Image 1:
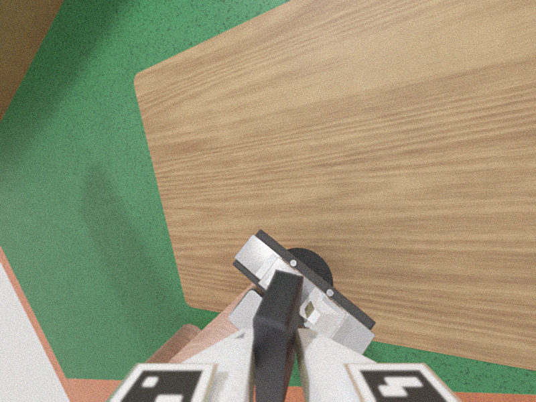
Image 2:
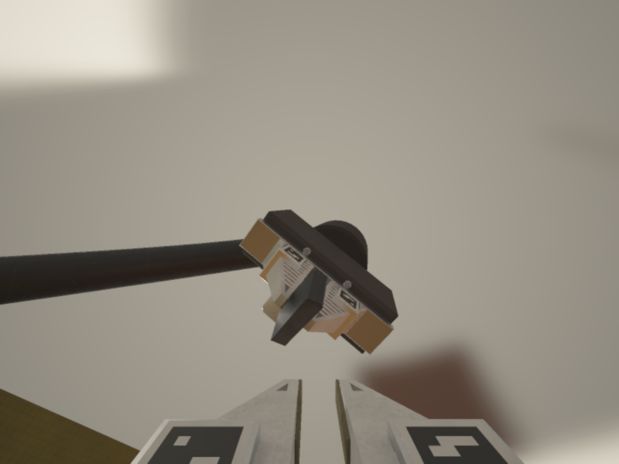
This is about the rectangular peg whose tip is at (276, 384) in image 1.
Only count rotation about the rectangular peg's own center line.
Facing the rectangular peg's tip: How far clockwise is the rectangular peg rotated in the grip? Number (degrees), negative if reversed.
-20

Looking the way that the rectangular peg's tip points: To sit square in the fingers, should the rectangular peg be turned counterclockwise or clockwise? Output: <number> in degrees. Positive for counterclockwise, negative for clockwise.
+20
